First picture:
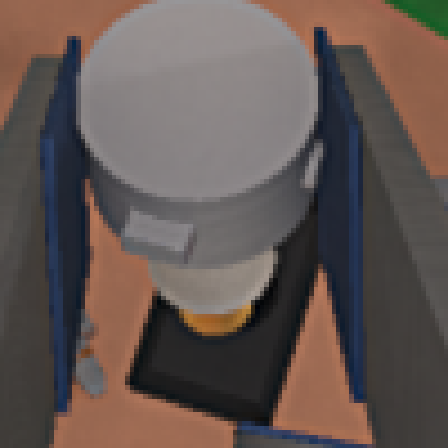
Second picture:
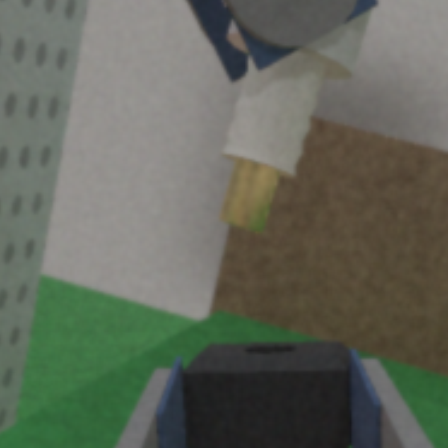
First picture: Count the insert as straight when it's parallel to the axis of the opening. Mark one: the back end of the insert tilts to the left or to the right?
left
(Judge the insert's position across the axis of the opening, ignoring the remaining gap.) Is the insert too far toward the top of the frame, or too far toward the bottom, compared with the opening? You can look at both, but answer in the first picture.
Too far toward the bottom
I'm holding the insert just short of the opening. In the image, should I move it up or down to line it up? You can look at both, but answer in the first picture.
up
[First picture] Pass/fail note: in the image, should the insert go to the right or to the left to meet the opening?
To the right
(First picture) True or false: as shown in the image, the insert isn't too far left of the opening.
False
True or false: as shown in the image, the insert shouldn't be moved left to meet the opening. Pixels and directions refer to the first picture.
True
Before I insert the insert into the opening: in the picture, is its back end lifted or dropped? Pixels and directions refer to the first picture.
Lifted
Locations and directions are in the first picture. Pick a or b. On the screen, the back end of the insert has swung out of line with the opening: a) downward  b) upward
b
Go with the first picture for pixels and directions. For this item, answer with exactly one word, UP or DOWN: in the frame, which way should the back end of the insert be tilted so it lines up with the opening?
DOWN
